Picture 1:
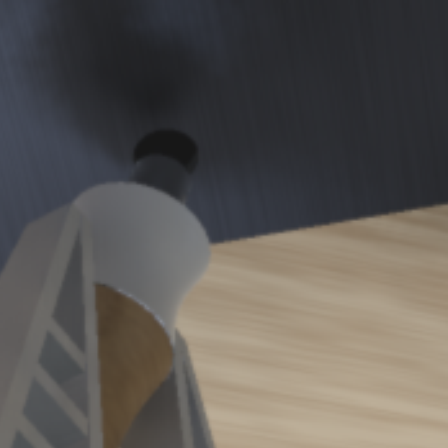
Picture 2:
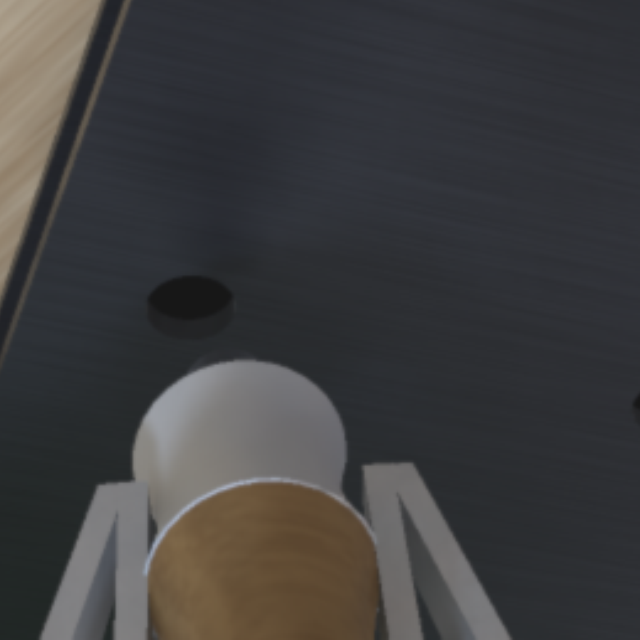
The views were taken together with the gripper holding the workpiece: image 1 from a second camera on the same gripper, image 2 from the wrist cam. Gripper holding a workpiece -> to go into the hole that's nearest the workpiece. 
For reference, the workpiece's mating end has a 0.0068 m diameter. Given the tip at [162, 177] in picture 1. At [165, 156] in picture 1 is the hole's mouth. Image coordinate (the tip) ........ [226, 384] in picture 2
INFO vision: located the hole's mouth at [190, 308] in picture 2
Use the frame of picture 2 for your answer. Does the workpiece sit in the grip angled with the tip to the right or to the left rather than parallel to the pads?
left

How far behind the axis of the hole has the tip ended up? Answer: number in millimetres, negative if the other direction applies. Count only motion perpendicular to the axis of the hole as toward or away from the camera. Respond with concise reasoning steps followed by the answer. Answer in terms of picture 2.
Picture 2: tip at [226, 384], hole at [190, 308]
Picture 1: tip at [162, 177], hole at [165, 156]
Let g be the gap along the axis, d the offset away from picture 2's camera, and s the offset to the right in picture 2
s ≈ 2.6 mm
In picture 2 it looks 6.0 mm out along the axis: 0.72 g + 0.69 d - 0.01 s = 6.0
In picture 1 it looks 2.2 mm out along the axis: 0.57 g - 0.36 d - 0.73 s = 2.2
Solving: g = 7.7 mm, d = 0.7 mm
So: 0.7

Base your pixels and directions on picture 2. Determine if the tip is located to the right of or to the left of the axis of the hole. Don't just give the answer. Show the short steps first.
Tip at [226, 384], hole at [190, 308]
Gap along the axis ≈ 7.7 mm
Pushed straight in, it lands at [222, 312]
Its miss has a component of 31.3 px to the right
Scale that way ≈ 11.91 px/mm
Offset = 31.3 / 11.91 = 2.6 mm
So: right

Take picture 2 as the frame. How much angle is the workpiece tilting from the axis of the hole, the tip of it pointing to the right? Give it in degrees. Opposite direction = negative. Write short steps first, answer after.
Tip at [226, 384]
20 mm back along its center line: [255, 541]
If it were straight, that would be at [239, 612]
The difference has a component of 18.4 px to the right
At about 14.68 px/mm, that's 18.4 / 14.68 = 1.3 mm
Its tail end leans asin(1.3 / 20) = 4° that way, so its tip points to the left
So: -4

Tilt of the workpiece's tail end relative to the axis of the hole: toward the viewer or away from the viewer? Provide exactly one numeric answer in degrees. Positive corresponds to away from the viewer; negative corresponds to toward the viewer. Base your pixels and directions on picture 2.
-18

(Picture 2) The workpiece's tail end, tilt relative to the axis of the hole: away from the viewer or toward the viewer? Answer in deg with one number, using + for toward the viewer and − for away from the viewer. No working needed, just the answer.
18
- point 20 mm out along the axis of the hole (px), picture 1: [174, 267]
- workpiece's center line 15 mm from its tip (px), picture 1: [124, 272]
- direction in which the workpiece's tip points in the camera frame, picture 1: [0.29, -0.52, 0.81]
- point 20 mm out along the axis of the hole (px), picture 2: [198, 512]
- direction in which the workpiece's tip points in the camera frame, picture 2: [-0.08, -0.25, 0.97]
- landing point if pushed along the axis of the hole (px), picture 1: [159, 138]

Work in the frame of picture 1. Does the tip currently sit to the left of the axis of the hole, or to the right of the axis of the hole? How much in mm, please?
0.6 mm left

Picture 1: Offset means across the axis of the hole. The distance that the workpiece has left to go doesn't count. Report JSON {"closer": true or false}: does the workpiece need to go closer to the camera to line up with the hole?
{"closer": false}

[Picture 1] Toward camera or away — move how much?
2.6 mm away from the camera.
